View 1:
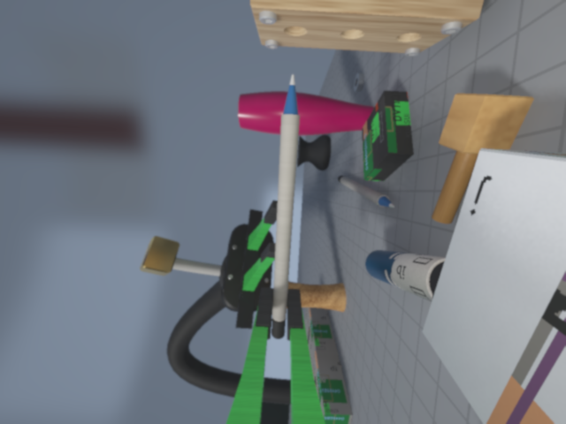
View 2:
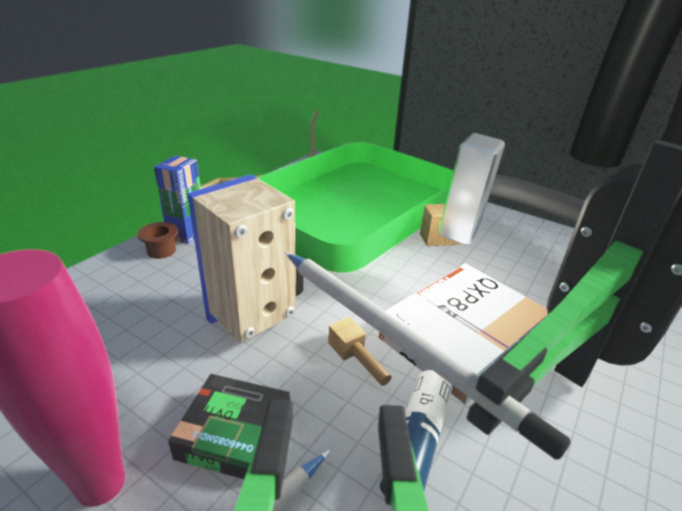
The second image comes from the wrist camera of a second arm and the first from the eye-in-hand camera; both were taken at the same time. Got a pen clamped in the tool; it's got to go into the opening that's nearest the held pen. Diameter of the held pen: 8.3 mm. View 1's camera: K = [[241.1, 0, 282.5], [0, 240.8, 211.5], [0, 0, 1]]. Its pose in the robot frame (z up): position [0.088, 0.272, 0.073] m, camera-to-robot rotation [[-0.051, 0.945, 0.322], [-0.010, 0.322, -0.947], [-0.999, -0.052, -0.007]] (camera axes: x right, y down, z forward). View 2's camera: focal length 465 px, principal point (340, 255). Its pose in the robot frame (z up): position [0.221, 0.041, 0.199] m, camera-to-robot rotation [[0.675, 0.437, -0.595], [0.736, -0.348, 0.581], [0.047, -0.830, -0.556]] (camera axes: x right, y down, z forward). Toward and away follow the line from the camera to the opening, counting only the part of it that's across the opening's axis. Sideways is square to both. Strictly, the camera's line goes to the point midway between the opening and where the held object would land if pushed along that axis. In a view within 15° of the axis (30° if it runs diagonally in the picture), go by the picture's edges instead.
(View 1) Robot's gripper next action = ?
It's lined up and straight, so push it straight in.
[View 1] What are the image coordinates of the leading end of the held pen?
(292, 74)
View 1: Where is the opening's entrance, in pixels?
(295, 31)
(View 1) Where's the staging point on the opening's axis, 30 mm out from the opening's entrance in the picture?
(291, 109)
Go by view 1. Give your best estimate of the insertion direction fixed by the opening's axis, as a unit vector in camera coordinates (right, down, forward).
[0.05, -0.95, -0.32]
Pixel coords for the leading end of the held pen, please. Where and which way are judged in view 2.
(284, 252)
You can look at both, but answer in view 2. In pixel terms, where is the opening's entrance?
(265, 238)
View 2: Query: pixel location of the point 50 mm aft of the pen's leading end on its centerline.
(355, 302)
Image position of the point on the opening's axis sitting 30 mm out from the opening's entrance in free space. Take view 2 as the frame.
(302, 265)
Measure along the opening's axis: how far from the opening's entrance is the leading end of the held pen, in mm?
16.0 mm
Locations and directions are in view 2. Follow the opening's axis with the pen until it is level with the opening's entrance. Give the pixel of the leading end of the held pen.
(265, 238)
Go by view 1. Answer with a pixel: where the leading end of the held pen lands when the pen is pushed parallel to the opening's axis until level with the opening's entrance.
(295, 31)
